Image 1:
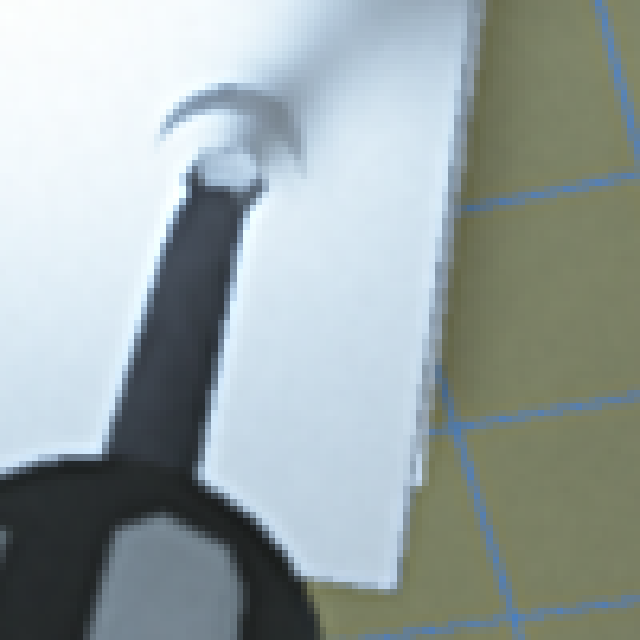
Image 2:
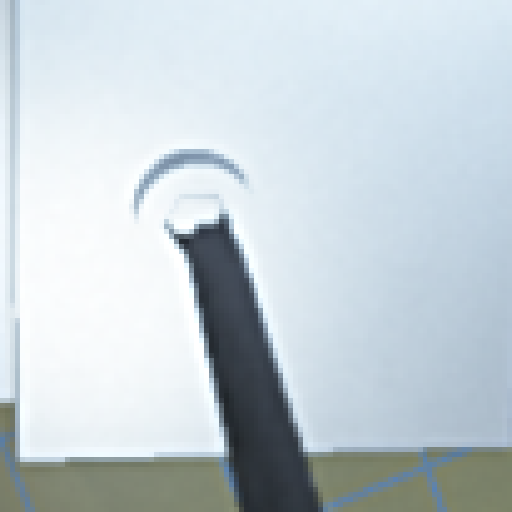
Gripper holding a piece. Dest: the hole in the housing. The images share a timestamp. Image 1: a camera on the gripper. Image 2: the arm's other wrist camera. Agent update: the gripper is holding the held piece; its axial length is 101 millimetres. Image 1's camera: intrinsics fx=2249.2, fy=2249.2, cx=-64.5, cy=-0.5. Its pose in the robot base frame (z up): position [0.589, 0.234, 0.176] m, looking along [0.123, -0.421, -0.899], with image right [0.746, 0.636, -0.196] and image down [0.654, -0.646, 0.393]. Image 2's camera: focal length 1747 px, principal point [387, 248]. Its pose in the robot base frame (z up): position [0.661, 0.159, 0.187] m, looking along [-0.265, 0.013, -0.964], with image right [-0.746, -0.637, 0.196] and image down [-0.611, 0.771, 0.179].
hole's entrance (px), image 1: [223, 184]
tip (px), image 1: [209, 214]
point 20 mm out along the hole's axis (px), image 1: [201, 296]
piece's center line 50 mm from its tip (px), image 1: [136, 524]
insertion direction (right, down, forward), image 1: [0.19, -0.28, 0.94]
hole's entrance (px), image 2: [198, 224]
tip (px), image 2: [211, 244]
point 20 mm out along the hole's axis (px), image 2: [221, 295]
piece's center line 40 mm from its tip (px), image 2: [269, 465]
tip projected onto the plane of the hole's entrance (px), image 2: [205, 224]
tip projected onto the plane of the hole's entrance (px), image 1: [215, 183]

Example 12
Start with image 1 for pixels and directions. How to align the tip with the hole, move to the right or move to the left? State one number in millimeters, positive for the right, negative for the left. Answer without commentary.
0.6

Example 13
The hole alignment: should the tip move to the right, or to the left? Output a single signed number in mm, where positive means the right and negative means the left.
0.6

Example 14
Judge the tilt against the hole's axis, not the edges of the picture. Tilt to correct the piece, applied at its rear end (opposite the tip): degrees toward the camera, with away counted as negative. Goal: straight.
-4.3°

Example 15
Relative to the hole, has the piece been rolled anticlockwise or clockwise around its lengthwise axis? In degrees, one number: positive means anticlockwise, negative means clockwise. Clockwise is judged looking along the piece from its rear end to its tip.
3.1

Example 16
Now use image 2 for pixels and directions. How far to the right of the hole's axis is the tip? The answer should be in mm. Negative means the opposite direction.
0.6
